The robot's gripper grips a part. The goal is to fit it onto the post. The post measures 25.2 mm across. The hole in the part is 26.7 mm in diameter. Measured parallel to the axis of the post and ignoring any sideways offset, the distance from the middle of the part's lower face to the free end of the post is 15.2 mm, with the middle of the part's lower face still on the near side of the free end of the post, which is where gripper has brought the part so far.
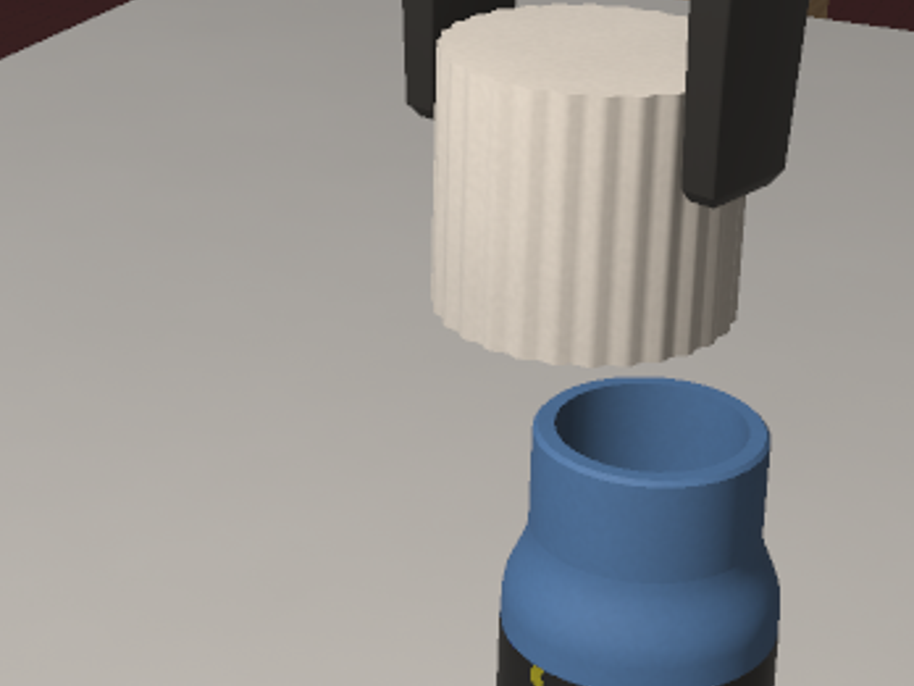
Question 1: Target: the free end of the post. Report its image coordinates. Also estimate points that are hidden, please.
(652,426)

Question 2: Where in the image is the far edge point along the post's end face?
(653,376)

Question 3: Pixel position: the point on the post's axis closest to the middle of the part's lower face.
(661,293)

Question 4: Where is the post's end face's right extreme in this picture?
(766,432)

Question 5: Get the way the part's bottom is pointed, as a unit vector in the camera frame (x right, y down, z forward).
[-0.06, 0.94, 0.35]

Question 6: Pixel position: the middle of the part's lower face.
(584,302)

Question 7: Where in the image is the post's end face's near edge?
(651,480)

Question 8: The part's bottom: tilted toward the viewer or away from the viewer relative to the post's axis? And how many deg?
0°

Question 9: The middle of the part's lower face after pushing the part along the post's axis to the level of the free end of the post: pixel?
(577,436)

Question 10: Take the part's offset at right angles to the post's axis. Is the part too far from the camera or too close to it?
Too close to the camera, by 3.4 mm.

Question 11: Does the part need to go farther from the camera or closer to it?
Farther from the camera, by 3.4 mm.

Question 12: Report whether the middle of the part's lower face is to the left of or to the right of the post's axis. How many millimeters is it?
Left, 7.7 mm
